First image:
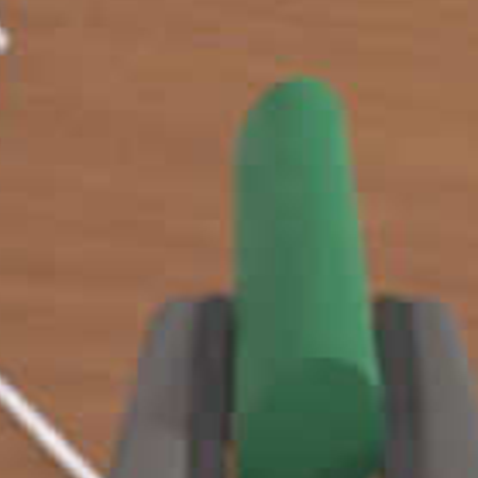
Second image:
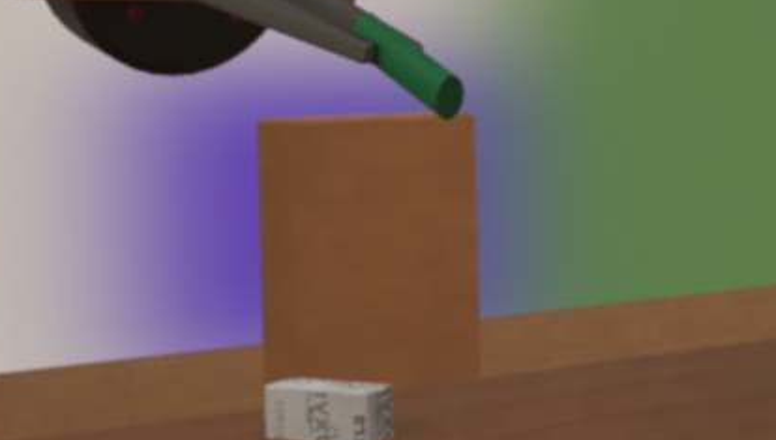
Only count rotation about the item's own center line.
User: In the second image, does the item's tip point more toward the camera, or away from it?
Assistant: Toward
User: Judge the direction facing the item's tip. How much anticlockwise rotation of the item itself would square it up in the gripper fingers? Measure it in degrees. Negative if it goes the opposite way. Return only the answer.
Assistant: -15
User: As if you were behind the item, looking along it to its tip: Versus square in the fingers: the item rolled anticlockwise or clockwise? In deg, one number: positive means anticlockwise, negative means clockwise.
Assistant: -15
